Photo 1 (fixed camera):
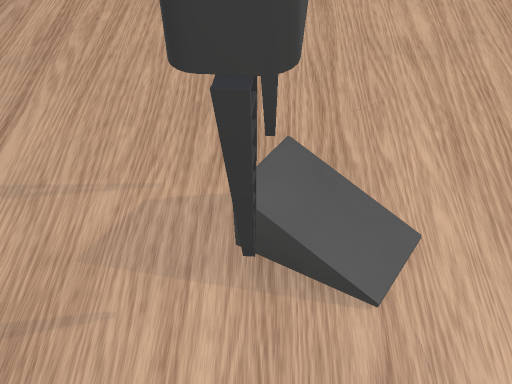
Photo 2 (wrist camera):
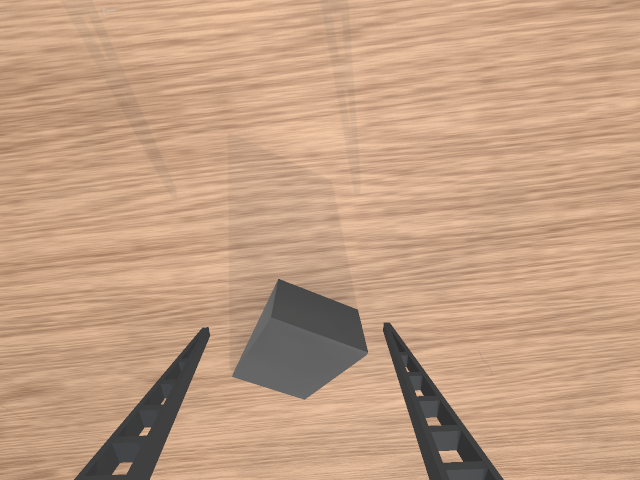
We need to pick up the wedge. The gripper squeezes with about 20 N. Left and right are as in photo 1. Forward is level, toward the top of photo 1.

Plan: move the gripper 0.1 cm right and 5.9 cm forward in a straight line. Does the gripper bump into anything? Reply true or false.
true
